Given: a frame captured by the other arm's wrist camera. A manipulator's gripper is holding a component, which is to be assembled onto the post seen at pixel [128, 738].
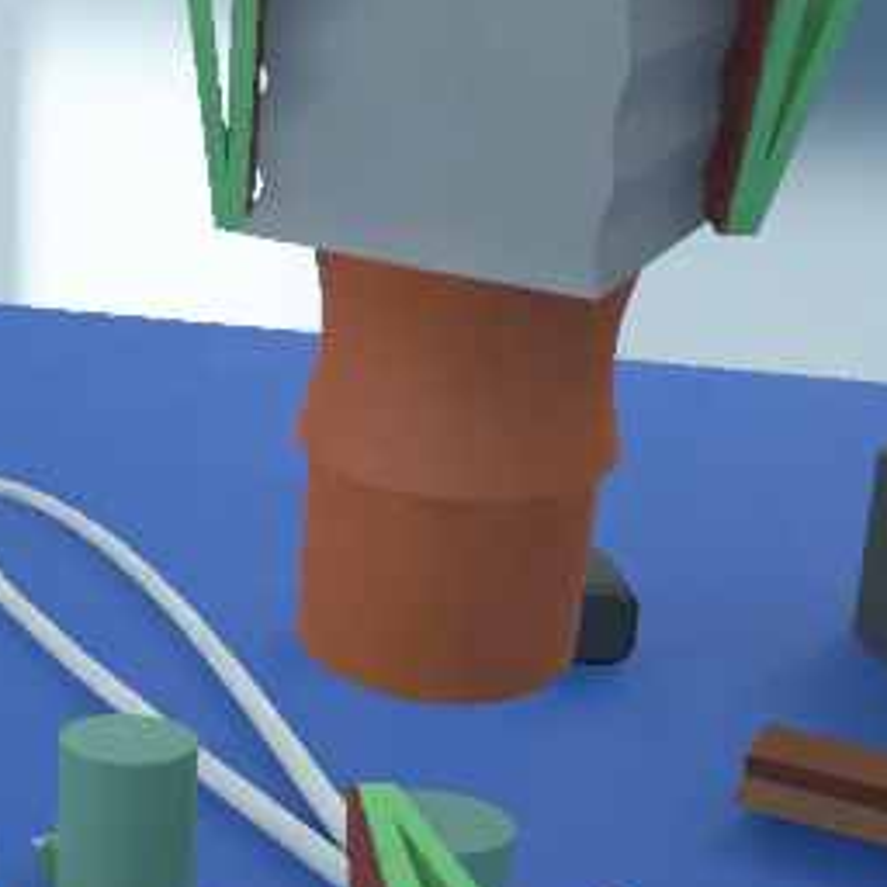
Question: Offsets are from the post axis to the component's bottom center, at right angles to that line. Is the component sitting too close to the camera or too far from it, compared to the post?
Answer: Too close

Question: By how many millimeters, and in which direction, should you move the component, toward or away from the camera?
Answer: 3 mm away from the camera

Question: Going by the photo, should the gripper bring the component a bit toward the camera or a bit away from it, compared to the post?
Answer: A bit away from the camera, 3 mm.

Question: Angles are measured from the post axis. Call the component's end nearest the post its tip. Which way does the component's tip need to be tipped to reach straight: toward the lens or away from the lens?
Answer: Toward the lens, by 12°.

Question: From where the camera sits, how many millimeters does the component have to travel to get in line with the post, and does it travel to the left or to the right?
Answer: 28 mm, to the left
